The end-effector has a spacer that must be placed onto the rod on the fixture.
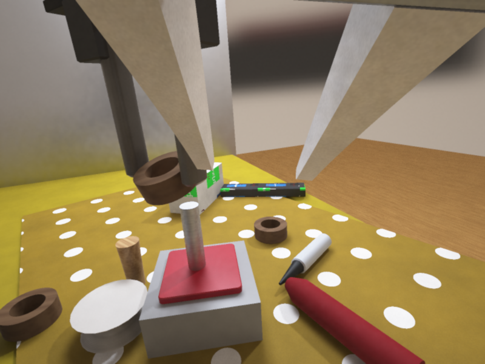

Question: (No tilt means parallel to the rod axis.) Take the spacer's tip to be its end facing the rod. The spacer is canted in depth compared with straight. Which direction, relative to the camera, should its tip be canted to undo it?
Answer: Toward the camera

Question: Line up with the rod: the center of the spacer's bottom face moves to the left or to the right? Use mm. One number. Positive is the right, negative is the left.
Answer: 9

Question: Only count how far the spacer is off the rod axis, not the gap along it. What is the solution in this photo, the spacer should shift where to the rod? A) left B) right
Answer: B

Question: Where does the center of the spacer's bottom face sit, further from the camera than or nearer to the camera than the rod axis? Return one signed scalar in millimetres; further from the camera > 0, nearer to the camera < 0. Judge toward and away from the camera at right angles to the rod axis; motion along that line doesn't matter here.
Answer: -5

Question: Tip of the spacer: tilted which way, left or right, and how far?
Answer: 16° to the right

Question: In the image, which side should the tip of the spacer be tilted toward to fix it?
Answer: Left

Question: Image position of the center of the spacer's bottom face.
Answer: [172, 186]

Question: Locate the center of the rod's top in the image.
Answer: [188, 205]

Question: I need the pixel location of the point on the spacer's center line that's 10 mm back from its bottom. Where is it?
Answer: [165, 173]

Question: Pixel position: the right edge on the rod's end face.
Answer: [198, 203]

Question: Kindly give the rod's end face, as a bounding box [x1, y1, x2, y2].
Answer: [179, 201, 198, 209]

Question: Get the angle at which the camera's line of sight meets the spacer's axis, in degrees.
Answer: 62

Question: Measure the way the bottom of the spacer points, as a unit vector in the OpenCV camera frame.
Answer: [0.28, 0.79, 0.54]

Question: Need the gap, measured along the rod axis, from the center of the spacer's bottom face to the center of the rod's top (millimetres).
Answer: 17

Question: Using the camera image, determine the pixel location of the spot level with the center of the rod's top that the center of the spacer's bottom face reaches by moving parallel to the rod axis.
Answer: [176, 210]
